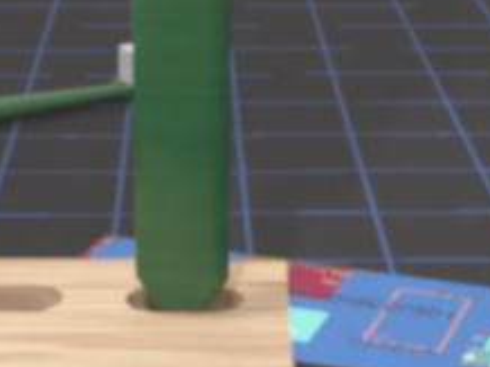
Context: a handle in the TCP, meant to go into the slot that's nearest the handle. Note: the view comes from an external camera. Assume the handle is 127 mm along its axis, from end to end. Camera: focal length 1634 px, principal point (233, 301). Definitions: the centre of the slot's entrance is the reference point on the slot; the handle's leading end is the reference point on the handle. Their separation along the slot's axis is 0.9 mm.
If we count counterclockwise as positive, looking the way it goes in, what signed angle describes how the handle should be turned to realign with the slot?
10°
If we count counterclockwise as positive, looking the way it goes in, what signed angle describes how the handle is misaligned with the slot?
-10°
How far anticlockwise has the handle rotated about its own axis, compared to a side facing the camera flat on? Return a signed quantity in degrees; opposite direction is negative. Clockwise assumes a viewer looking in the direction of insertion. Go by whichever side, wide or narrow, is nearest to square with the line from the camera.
-12
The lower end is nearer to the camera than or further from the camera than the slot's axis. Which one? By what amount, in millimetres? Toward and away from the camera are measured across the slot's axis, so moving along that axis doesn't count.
Nearer, 3.9 mm
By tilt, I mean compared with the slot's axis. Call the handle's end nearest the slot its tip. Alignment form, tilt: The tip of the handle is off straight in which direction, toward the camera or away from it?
The tip is off straight by 3° toward the camera.
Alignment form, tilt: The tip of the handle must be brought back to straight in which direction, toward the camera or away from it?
The tip must be brought back 3° away from the camera.
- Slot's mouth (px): (184, 299)
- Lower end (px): (182, 304)
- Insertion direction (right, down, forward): [0.00, 0.92, 0.40]
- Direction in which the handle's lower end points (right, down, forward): [-0.01, 0.94, 0.34]
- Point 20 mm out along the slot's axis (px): (183, 159)
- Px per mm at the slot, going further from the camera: 2.9
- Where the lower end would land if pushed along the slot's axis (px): (182, 310)
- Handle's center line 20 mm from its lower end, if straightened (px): (180, 162)
